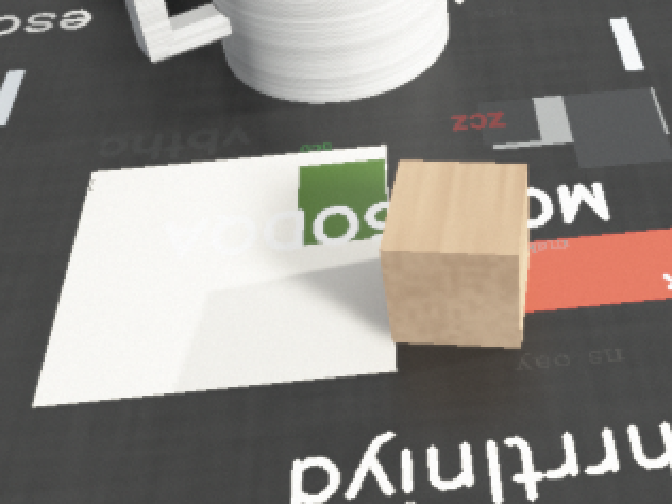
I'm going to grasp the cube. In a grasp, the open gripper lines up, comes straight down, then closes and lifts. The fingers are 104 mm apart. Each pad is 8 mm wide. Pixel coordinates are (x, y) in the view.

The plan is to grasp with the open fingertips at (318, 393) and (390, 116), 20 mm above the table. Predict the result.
The fingers miss it, and close on air.
